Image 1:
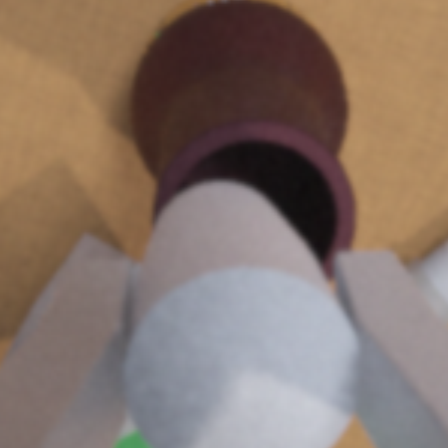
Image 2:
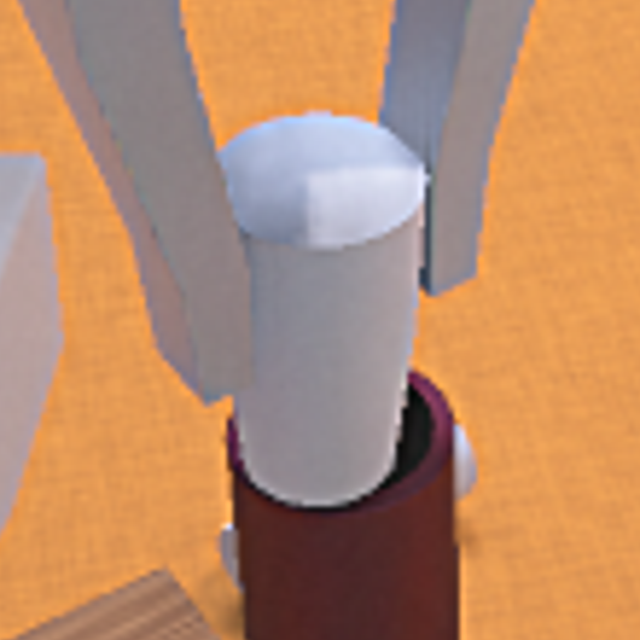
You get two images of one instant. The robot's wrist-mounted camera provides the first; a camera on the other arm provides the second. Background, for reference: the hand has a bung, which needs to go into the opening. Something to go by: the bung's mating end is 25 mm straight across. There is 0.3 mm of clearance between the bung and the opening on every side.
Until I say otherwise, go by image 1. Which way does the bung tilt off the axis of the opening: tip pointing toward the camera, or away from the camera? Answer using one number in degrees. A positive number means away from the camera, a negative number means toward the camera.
0

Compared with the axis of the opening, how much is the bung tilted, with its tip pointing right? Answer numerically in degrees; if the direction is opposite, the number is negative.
-3

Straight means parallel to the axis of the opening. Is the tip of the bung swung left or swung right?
It's swung left.

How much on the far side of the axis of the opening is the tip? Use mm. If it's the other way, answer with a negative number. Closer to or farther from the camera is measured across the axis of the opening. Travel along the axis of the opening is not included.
2.9

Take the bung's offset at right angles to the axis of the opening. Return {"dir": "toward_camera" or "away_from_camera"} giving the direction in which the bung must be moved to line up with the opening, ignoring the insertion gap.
{"dir": "toward_camera"}

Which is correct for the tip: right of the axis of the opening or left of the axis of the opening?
left

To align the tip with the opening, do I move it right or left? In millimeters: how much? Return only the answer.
right, 5.8 mm
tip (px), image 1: (218, 247)
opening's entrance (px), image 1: (254, 221)
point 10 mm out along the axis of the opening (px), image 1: (257, 242)
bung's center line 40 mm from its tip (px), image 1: (239, 358)
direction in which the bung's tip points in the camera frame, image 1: [-0.07, -0.34, 0.94]
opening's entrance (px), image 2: (340, 429)
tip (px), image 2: (318, 451)
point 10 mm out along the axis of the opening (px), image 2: (337, 375)
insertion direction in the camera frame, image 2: [0.01, 0.78, 0.63]
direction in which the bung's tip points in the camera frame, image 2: [-0.03, 0.79, 0.61]
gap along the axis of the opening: 1.8 mm
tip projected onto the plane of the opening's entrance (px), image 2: (319, 461)
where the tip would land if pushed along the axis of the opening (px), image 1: (218, 243)
